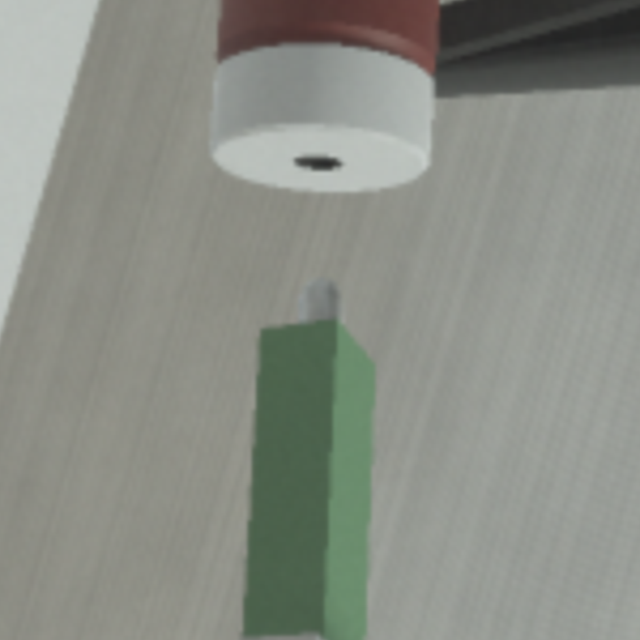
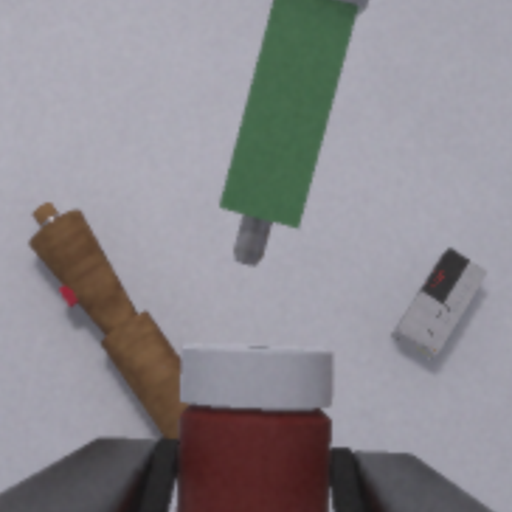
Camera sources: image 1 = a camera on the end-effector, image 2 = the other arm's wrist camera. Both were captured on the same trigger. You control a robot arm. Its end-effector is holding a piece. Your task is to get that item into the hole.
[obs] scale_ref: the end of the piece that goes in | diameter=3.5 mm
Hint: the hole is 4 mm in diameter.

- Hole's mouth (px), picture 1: [318, 162]
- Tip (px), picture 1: [321, 285]
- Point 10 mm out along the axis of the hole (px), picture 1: [310, 288]
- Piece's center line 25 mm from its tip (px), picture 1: [307, 584]
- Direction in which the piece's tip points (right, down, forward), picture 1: [0.06, -0.96, 0.28]
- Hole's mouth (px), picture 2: [257, 346]
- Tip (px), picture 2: [245, 264]
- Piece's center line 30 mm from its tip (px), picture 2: [314, 4]
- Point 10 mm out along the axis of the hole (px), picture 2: [260, 259]
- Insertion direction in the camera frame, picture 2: [-0.03, 1.00, 0.00]
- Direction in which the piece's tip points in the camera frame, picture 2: [-0.25, 0.96, 0.10]
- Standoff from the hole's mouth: 9 mm
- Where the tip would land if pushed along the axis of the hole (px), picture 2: [242, 346]
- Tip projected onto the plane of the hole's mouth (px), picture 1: [329, 168]
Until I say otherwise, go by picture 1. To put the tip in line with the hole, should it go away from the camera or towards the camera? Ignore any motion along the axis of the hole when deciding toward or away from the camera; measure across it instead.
Towards
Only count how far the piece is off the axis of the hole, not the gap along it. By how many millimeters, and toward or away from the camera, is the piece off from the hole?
1 mm away from the camera.
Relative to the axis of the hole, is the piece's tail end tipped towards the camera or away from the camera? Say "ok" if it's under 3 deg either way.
Towards
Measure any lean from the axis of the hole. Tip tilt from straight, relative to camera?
14° away from the camera.
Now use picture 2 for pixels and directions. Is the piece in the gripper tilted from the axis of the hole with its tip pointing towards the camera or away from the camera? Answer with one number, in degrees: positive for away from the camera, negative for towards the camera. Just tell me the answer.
5
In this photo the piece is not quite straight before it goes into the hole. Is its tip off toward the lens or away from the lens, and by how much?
Away from the lens, 5°
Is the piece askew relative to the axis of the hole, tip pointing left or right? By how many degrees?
Left, 13 deg
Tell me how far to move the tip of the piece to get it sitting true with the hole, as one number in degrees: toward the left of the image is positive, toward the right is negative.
-13°
